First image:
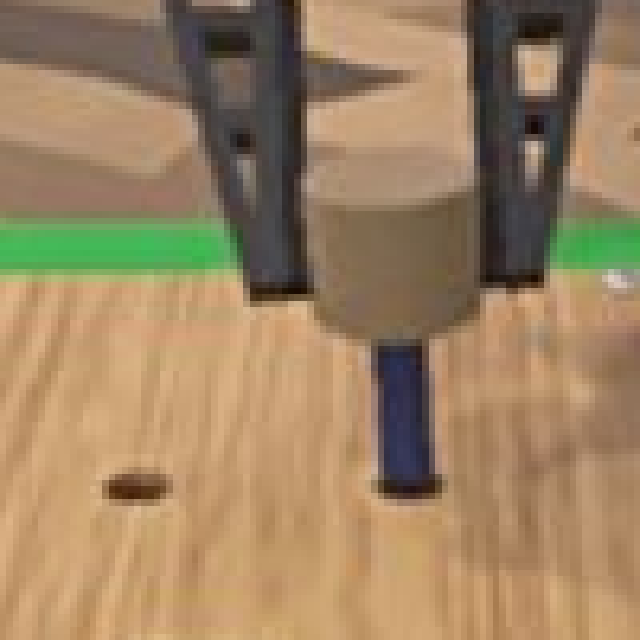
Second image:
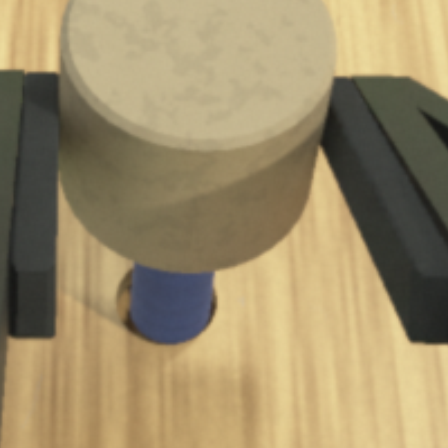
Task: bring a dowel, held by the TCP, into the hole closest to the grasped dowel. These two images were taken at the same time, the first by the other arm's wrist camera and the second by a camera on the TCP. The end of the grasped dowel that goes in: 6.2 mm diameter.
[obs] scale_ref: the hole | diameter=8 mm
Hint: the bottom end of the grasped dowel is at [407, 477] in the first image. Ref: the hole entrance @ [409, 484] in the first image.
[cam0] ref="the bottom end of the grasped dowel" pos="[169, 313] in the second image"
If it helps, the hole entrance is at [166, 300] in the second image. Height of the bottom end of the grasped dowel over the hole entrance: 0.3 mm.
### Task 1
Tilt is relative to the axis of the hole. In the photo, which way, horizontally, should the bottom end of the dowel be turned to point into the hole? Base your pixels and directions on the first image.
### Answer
Left
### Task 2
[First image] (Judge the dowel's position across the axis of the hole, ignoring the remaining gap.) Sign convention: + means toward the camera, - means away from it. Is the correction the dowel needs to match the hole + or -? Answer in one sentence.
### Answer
The correction is +.
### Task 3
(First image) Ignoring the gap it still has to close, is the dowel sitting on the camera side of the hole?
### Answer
No
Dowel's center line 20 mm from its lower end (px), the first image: [397, 307]
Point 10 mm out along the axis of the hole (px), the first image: [408, 401]
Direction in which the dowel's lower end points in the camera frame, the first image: [0.04, 0.86, 0.51]
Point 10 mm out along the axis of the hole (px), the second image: [167, 230]
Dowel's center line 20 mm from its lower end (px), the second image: [185, 164]
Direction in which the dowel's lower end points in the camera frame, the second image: [-0.01, 0.65, 0.76]
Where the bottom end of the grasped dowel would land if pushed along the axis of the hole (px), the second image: [169, 315]
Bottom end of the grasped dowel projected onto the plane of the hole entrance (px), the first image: [407, 479]
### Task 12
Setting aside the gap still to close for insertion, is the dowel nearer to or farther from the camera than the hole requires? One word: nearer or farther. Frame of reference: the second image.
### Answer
nearer
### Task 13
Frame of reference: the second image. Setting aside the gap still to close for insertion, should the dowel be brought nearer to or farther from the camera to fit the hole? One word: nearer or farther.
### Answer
farther
